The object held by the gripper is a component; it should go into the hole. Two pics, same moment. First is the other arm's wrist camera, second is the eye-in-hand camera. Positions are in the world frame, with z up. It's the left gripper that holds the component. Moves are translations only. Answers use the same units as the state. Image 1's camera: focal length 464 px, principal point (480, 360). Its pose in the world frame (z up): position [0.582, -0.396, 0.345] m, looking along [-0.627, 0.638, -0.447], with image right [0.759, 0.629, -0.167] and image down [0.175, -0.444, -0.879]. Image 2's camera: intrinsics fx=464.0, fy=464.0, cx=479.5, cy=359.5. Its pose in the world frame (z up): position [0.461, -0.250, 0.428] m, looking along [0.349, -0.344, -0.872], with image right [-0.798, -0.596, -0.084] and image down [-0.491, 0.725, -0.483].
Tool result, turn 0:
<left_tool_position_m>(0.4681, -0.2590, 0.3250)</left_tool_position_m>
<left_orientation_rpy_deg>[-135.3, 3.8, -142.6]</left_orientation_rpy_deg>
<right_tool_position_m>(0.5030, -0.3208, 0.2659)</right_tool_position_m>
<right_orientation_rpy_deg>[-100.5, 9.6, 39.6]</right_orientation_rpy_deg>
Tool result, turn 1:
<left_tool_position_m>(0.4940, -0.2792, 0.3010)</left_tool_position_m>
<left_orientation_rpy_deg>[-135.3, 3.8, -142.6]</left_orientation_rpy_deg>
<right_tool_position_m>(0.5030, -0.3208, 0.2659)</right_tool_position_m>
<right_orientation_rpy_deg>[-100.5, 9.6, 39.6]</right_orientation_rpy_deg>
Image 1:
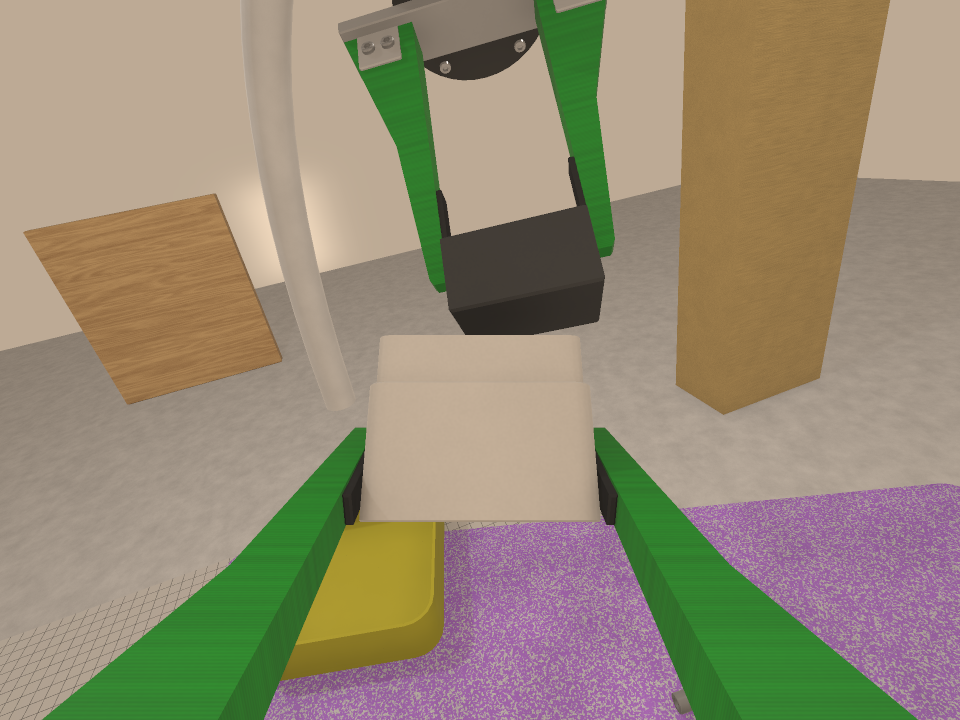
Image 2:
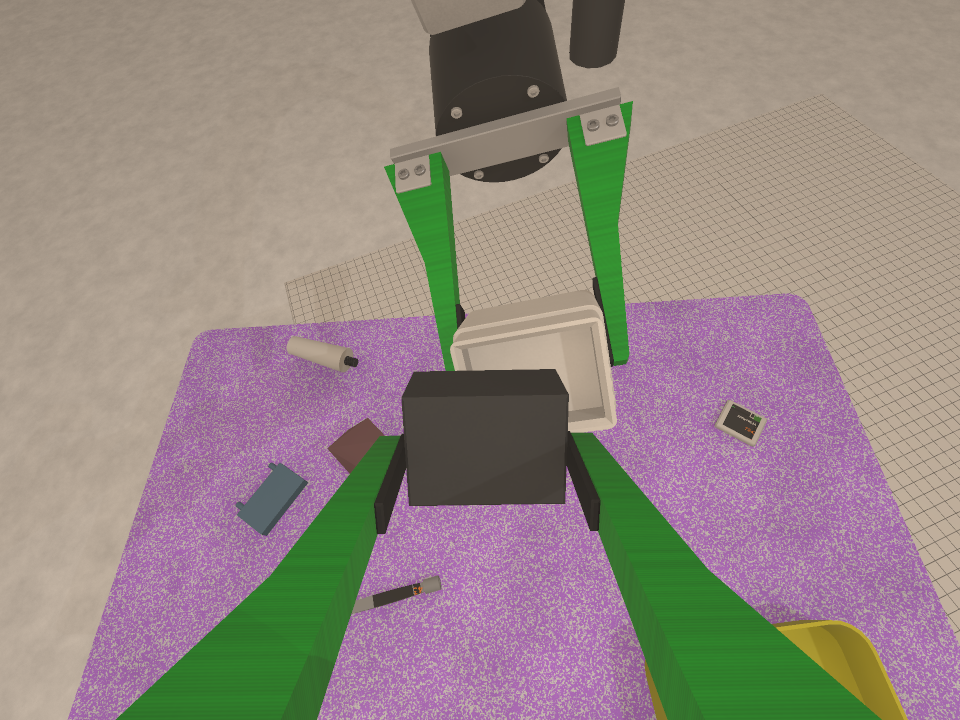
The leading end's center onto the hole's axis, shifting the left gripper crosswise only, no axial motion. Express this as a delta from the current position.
(-0.0105, -0.0111, 0.0045)
